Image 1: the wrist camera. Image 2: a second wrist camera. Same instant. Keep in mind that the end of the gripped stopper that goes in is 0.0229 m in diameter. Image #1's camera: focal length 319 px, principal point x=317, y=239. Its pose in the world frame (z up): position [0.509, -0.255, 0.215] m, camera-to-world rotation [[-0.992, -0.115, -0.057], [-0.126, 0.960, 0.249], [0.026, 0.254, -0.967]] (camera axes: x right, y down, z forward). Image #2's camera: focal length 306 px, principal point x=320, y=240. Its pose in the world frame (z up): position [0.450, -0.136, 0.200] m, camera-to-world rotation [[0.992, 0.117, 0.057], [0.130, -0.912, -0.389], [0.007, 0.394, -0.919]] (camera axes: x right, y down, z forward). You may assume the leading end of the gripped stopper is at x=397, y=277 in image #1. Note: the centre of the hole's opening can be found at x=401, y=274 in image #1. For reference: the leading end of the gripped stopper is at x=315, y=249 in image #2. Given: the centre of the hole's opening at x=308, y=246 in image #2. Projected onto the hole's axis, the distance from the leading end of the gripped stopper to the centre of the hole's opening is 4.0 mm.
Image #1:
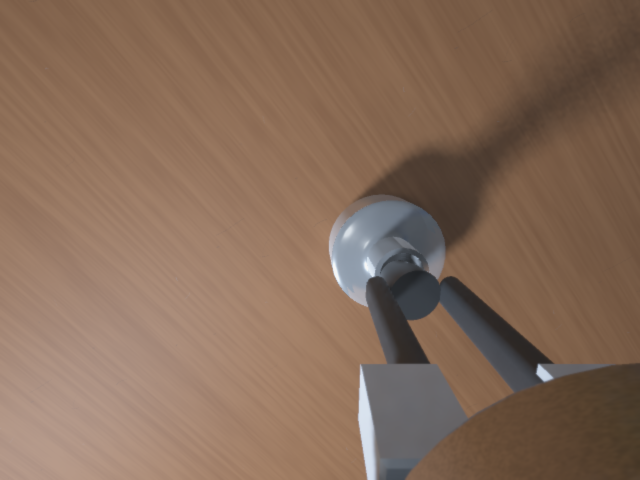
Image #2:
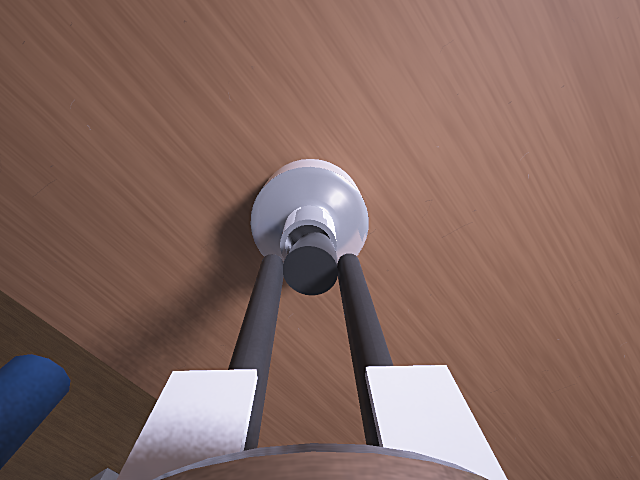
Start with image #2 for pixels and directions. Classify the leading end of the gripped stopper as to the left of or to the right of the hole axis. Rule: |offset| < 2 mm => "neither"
Right

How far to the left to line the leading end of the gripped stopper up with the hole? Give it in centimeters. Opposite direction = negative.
0.36

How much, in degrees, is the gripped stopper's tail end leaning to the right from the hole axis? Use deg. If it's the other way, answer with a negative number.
-5.5

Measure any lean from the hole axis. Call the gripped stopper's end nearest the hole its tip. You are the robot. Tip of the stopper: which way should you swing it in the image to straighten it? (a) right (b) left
b

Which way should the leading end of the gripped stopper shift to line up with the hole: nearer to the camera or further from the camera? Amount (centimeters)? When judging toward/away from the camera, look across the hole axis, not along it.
0.02 cm further

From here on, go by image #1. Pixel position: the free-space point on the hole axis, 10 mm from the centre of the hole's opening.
x=407, y=281

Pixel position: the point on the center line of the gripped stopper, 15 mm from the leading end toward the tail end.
x=408, y=289

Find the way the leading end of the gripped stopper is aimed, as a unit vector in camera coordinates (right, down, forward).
[-0.12, -0.25, 0.96]

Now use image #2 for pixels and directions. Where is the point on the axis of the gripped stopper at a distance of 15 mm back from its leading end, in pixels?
x=312, y=263

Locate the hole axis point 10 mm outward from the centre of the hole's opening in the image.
x=307, y=254

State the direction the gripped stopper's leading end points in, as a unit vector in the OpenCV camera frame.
[0.09, -0.39, 0.92]

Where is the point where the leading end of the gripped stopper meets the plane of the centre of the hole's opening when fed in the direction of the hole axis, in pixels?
x=315, y=246

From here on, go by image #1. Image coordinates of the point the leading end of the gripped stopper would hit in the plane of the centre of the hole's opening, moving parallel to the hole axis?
x=395, y=274

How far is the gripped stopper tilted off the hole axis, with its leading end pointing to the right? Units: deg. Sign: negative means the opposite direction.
-5.5

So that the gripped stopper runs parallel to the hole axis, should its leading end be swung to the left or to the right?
Right
